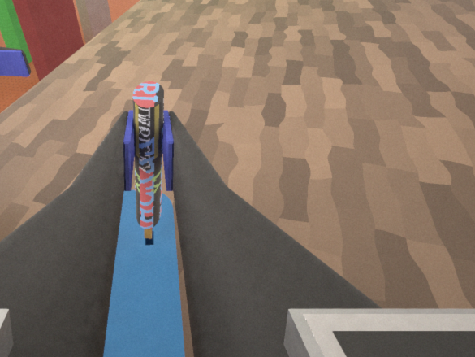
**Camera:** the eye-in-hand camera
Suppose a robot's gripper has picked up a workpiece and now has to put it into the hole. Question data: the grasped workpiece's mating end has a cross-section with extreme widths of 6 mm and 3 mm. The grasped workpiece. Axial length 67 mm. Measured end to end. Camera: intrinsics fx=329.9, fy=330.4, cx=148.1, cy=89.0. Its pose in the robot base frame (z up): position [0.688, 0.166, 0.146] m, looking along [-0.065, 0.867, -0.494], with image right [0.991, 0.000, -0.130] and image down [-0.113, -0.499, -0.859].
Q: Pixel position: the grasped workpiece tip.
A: (148, 232)
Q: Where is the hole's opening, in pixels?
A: (149, 237)
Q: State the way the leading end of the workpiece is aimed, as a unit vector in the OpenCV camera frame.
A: [0.00, 0.87, 0.50]
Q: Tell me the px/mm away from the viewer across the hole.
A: 2.0
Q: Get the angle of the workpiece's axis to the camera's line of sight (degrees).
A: 37°
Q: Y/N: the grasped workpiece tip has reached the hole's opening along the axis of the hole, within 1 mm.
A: No
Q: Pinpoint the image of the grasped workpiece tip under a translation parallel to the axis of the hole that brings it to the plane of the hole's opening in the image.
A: (149, 244)
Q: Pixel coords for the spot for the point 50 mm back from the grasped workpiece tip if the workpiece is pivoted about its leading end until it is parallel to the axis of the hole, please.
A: (143, 136)
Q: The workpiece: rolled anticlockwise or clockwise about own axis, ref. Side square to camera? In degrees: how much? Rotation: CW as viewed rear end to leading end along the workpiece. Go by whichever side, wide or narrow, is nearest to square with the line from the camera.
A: Clockwise, 5°
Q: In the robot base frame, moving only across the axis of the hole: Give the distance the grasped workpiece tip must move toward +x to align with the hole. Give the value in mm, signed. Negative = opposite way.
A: 0.1
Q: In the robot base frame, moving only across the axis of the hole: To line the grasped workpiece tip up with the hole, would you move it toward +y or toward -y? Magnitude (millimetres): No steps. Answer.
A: +y, 3.1 mm
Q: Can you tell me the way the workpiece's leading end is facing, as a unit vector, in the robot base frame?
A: [-0.13, 0.00, -0.99]
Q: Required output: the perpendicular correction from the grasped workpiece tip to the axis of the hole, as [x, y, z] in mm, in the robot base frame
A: [0.1, 3.1, 0.0]
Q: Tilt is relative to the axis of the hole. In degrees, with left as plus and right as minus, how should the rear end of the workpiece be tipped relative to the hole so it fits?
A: +2°
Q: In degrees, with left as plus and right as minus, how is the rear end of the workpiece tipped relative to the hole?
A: -2°
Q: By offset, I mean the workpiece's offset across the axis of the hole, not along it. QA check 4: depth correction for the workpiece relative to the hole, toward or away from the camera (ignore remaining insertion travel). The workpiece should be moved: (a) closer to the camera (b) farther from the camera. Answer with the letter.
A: b
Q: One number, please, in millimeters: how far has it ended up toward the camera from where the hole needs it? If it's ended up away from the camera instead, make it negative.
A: +3.1 mm
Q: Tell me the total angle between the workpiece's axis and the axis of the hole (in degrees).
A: 2°
